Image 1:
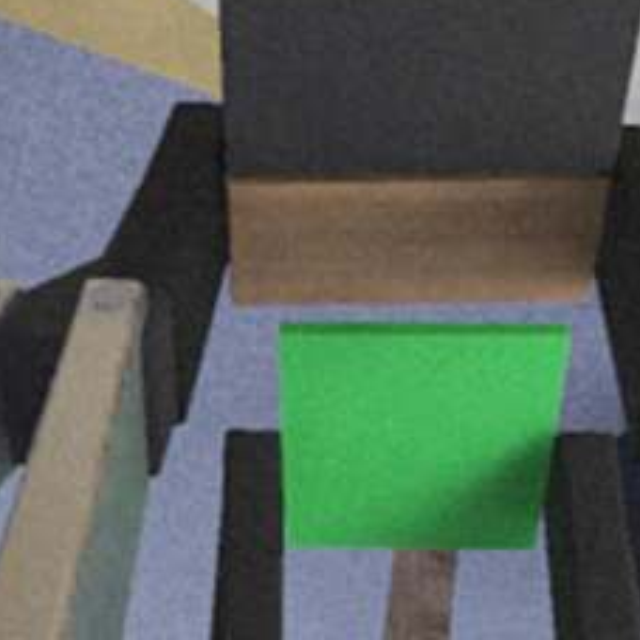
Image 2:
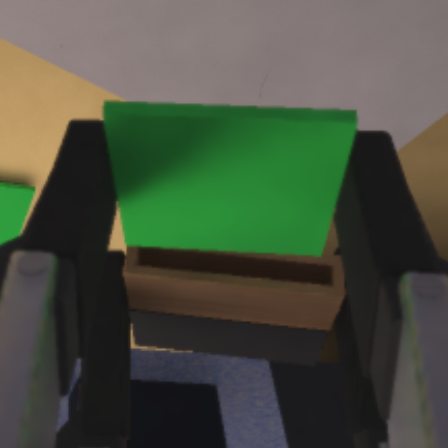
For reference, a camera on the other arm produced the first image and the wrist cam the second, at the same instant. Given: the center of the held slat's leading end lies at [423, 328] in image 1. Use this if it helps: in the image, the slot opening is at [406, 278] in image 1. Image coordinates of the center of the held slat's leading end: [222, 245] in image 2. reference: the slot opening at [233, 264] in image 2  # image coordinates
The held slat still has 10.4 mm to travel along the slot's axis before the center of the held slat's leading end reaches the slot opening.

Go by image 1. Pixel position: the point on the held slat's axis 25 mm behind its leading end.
[416, 433]
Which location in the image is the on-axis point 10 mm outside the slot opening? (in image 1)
[403, 326]
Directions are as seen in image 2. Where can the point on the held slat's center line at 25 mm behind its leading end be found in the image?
[224, 193]
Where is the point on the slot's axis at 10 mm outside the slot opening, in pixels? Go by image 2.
[235, 247]
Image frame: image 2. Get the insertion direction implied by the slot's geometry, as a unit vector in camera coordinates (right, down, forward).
[0.04, 0.62, 0.78]
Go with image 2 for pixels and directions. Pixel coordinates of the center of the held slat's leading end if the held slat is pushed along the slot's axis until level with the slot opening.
[220, 263]
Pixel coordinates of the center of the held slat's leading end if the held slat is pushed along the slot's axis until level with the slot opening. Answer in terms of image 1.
[427, 278]
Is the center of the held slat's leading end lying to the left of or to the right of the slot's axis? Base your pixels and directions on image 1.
Right
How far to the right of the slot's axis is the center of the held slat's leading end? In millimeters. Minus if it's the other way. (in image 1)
3
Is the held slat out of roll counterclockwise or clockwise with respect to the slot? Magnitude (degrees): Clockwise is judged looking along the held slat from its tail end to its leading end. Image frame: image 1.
2° counterclockwise
